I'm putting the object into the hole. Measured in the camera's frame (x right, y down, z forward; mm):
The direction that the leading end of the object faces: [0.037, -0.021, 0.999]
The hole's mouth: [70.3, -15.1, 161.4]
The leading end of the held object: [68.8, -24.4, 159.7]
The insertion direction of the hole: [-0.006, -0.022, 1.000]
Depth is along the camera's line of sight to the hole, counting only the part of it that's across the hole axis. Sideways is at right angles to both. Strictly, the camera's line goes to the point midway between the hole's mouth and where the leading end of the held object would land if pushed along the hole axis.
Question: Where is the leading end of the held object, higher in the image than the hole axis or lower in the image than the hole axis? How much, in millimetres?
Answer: higher, 9.4 mm
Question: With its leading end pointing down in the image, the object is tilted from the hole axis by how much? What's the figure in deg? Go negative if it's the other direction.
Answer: 1
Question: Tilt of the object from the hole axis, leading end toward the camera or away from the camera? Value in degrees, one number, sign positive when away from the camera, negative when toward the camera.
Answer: 2
